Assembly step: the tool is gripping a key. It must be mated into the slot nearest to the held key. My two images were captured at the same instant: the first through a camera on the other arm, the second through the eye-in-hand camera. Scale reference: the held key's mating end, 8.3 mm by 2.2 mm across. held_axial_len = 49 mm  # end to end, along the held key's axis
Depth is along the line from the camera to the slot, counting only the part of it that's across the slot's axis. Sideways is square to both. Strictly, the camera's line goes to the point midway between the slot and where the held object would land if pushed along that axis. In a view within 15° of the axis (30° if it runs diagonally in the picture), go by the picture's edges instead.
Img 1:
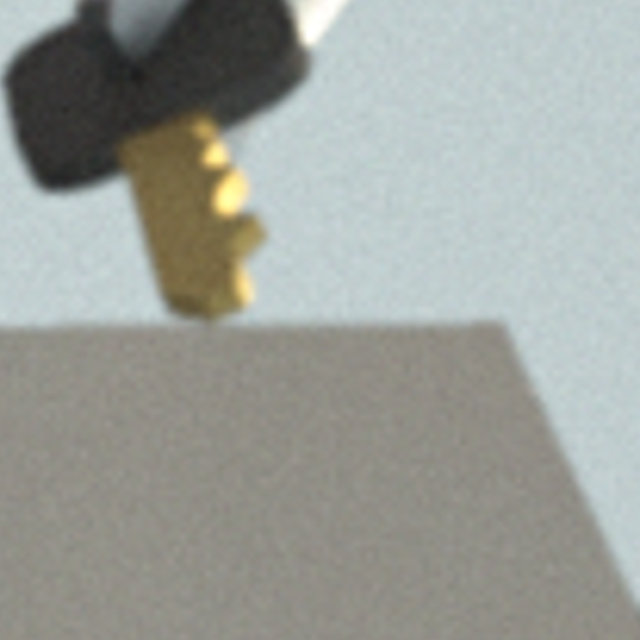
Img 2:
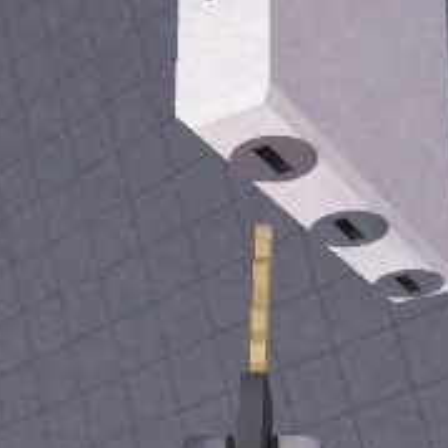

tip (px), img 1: (226, 303)
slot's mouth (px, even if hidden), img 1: (213, 419)
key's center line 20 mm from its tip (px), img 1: (182, 168)
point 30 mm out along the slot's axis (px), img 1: (148, 184)
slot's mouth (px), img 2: (273, 159)
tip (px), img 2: (263, 228)
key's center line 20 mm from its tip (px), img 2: (259, 351)
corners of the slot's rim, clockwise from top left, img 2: (251, 149), (267, 144), (294, 169), (279, 174)
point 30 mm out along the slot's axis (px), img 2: (273, 334)
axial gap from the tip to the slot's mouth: 14 mm
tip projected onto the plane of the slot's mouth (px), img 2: (263, 151)
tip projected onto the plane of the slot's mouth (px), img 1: (261, 418)

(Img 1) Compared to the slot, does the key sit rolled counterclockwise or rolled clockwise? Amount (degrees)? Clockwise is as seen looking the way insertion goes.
26° clockwise

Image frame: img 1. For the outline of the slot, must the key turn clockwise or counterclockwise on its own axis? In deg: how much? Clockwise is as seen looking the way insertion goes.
26° counterclockwise

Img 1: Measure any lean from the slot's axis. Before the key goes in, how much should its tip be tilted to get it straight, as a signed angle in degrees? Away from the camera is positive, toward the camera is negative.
+2°

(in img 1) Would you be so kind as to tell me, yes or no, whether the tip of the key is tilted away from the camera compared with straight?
No
